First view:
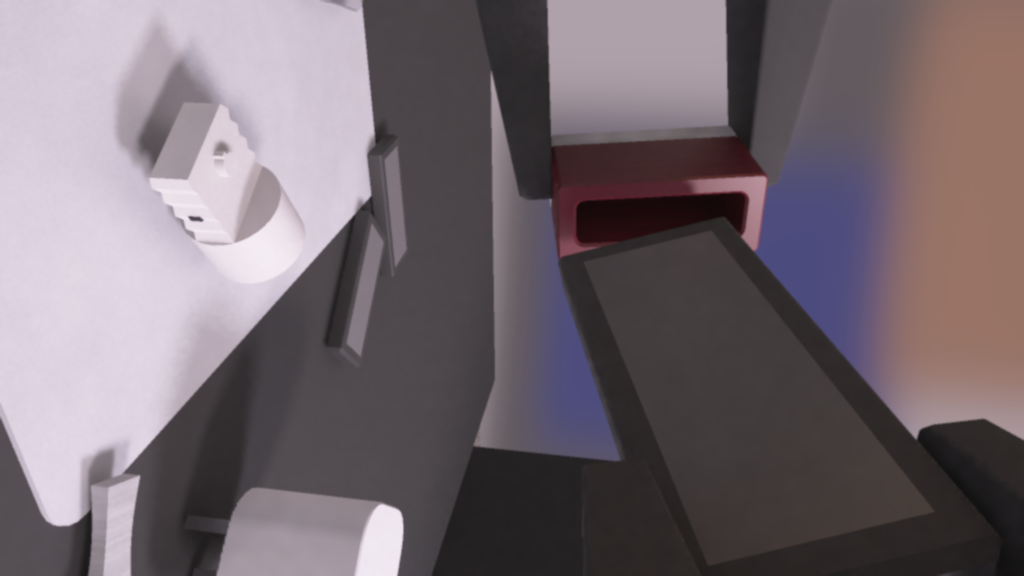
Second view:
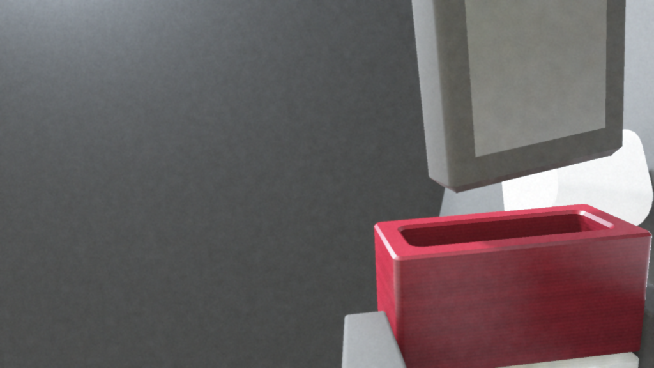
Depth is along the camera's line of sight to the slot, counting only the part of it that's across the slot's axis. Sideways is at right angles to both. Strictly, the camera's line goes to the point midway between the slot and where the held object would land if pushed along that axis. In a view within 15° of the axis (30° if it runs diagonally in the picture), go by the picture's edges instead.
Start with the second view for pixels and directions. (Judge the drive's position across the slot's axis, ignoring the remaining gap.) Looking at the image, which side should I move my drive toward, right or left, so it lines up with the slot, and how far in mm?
Left, 3.0 mm
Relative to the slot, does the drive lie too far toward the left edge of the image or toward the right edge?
It lies too far toward the right edge.
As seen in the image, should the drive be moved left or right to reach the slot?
Left
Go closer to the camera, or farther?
Closer.
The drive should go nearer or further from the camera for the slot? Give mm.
Nearer, 3.7 mm.
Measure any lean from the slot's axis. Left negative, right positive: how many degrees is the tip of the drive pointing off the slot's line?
4°
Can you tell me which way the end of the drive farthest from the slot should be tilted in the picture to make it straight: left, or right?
Right
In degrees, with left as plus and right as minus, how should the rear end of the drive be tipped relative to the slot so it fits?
-4°
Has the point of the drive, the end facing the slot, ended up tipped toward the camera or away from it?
Away from it
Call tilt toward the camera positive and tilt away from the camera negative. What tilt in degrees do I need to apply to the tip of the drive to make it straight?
+4°
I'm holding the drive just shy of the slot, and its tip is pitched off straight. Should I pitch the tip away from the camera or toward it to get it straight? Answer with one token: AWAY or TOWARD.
TOWARD
